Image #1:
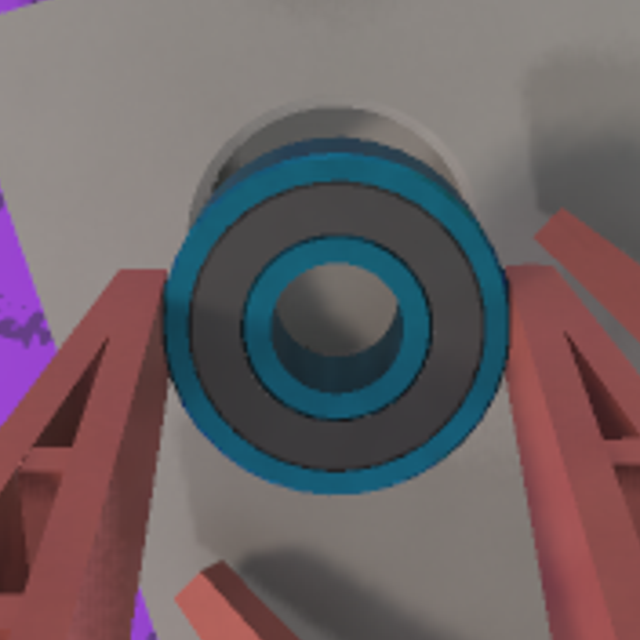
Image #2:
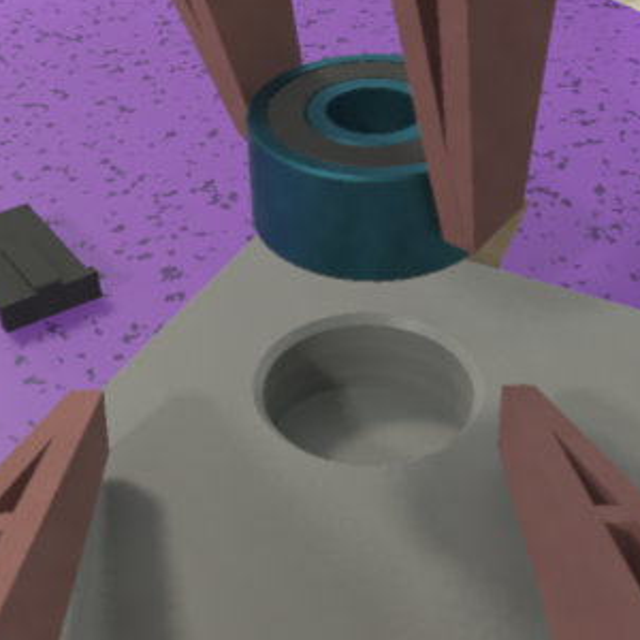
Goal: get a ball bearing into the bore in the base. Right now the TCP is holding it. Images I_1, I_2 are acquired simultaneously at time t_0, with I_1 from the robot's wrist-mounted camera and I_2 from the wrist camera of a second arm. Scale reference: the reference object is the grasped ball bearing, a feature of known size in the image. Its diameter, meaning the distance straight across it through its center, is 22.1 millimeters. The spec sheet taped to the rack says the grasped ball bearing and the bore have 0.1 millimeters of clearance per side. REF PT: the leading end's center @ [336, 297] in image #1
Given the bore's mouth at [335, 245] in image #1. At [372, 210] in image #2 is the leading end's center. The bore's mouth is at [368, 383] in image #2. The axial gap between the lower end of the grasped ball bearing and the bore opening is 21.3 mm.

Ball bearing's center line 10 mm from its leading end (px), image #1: [337, 329]
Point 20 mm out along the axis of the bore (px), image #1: [335, 292]
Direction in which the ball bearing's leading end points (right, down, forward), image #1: [-0.02, -0.21, 0.98]
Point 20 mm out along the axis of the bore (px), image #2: [372, 222]
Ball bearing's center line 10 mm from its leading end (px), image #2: [374, 110]
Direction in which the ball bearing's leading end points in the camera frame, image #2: [0.01, 0.72, 0.69]
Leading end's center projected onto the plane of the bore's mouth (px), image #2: [367, 384]
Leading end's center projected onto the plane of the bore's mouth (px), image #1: [336, 246]
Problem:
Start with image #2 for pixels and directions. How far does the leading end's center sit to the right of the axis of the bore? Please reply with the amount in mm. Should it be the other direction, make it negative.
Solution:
0
